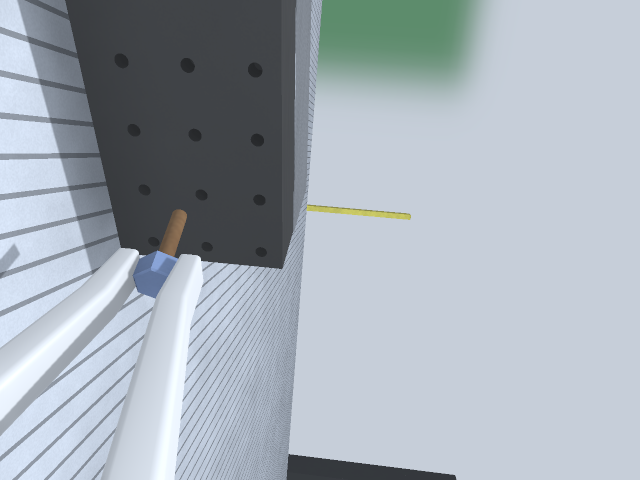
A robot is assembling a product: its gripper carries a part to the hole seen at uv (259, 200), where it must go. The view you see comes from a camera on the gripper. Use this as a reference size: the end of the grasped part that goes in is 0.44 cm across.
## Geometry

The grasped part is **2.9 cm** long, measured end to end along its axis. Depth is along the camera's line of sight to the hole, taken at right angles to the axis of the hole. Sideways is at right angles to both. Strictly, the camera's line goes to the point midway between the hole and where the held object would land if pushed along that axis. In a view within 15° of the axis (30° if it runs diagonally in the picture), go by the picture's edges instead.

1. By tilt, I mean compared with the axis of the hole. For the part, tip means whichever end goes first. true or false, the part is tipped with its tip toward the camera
true

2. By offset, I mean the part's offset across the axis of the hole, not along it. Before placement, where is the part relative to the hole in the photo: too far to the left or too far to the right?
It's too far to the left.

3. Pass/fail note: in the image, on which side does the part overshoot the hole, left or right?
Left

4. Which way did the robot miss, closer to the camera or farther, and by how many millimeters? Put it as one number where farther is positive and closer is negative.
-1.4 mm

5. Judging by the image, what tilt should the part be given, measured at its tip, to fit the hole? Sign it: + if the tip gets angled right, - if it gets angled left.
9°
